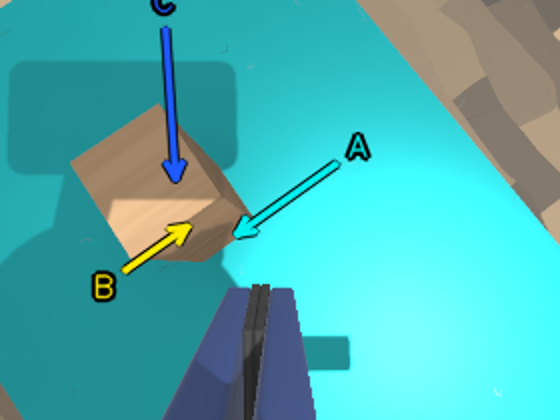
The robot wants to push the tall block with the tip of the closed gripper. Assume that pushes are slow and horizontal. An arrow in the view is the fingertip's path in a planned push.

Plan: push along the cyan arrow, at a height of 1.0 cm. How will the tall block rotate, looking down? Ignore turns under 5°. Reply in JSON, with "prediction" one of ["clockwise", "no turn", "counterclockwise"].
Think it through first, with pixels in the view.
The push goes from (336, 164) to (237, 234).
In the view, it goes mostly left.
The center of mass is at (186, 200). Projected to the push's height, it's at (207, 211).
The push's line passes below the center of mass.
Pushing left, below the center of mass, turns it clockwise.
Answer: {"prediction": "clockwise"}
